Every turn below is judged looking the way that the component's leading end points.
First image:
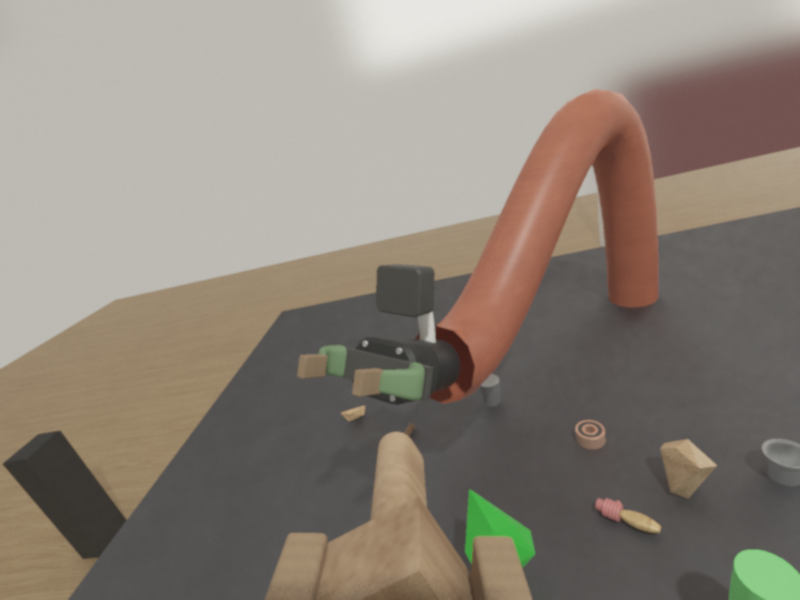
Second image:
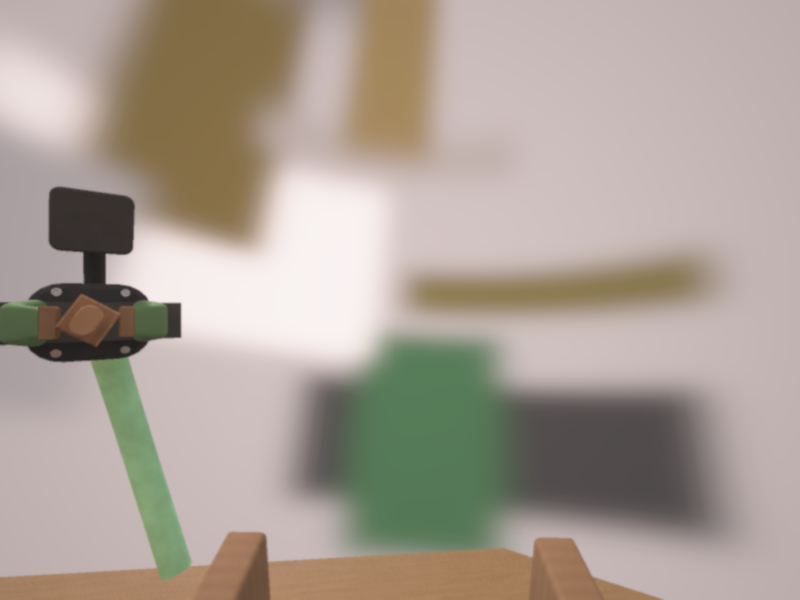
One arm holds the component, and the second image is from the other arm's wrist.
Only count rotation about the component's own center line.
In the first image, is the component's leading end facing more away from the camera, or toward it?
away
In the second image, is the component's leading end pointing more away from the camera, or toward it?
toward
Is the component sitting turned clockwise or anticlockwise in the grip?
anticlockwise
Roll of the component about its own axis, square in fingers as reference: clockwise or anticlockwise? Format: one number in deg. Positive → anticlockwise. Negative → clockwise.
32
